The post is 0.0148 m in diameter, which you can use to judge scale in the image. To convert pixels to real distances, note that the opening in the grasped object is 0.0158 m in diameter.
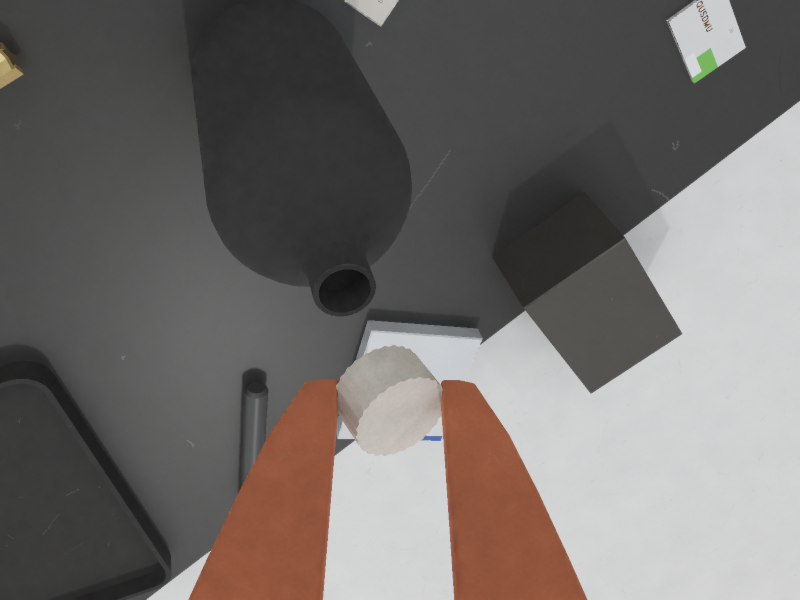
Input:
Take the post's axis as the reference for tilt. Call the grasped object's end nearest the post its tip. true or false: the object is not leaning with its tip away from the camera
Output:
true
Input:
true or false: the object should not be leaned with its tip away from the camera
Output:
false
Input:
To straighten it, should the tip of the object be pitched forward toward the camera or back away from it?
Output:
The tip should be pitched back away from the camera.
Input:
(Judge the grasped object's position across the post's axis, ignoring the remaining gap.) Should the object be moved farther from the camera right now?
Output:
No
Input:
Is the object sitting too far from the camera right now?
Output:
Yes
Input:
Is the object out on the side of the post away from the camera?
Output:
Yes
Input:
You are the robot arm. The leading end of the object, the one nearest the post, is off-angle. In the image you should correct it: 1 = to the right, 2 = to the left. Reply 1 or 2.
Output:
1
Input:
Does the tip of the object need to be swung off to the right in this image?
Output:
Yes.
